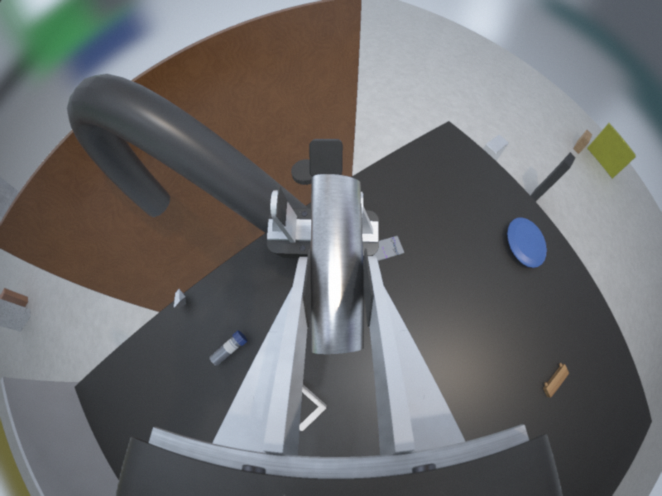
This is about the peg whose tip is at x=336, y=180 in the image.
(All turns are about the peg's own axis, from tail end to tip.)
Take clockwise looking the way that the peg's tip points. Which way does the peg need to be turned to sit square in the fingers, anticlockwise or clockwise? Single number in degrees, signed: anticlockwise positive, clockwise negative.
22

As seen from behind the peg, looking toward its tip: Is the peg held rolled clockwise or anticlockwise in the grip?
Clockwise

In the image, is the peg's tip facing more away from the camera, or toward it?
Away
